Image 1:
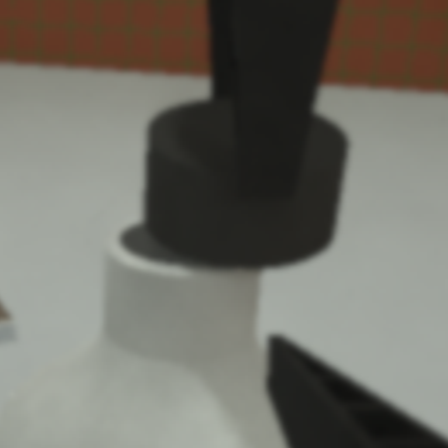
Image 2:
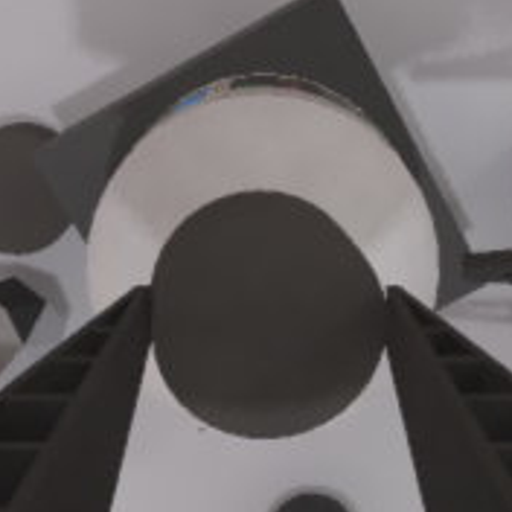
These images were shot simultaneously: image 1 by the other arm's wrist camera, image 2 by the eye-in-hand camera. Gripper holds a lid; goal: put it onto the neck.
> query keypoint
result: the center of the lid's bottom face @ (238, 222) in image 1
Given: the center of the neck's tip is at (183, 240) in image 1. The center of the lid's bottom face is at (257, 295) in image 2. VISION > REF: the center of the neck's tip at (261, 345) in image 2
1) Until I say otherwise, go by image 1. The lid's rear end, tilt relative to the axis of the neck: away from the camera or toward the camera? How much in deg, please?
6.8° toward
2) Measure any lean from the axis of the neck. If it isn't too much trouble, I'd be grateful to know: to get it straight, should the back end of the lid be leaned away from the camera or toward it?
Away
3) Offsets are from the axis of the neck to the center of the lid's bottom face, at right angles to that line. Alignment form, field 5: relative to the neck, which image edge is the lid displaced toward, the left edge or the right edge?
Right edge
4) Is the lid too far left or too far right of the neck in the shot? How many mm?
Right, 10.7 mm
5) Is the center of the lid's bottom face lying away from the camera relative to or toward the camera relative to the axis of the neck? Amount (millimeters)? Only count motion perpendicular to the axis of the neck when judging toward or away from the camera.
1.9 mm away
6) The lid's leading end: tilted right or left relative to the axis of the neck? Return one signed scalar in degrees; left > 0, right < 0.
1.1
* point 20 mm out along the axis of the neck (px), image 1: (188, 144)
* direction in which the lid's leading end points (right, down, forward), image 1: [-0.02, 0.85, 0.53]
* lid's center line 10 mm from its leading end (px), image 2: (264, 312)
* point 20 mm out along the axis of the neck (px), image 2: (260, 386)
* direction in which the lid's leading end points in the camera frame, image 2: [-0.12, -0.24, 0.96]
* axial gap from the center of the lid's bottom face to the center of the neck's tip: 3.9 mm
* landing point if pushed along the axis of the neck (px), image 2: (257, 289)
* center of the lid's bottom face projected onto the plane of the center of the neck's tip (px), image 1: (236, 240)
